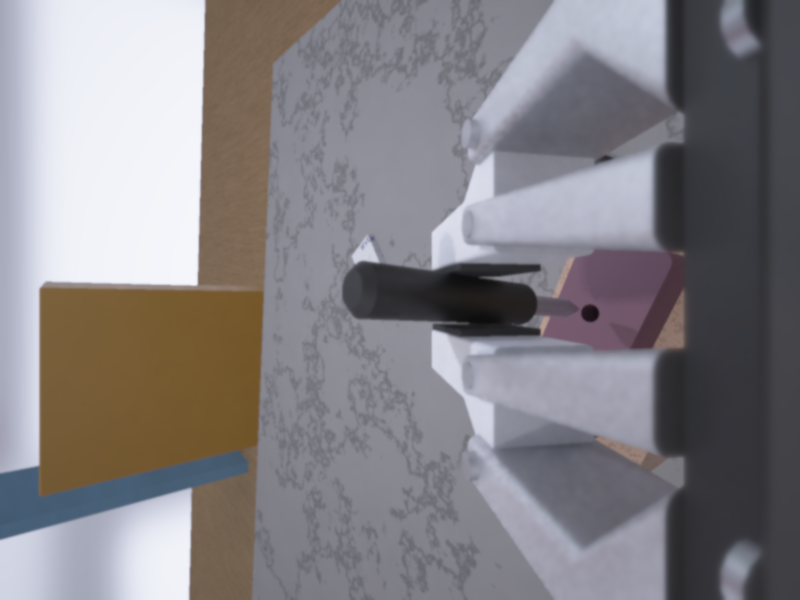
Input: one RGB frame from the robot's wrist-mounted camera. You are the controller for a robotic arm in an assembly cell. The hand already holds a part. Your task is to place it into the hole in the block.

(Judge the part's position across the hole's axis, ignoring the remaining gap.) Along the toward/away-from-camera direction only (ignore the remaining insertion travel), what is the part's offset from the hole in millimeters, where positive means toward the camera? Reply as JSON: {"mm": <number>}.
{"mm": 1}

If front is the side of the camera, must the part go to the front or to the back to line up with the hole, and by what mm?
To the back, 1 mm.

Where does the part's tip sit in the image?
(578, 309)

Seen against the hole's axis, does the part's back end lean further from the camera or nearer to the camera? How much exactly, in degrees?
1° further

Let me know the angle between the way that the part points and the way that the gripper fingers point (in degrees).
62

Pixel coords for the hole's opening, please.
(589, 313)

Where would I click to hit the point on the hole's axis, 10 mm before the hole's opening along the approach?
(575, 313)

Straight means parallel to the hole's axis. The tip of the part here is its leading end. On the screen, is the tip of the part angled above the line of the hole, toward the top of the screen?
No

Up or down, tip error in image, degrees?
Down 3°

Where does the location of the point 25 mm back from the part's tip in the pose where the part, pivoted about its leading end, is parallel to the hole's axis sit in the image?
(536, 310)

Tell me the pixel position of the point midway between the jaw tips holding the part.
(465, 299)

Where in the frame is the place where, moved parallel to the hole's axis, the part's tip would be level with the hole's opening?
(592, 309)

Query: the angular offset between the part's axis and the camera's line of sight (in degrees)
27

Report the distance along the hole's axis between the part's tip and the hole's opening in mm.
10 mm
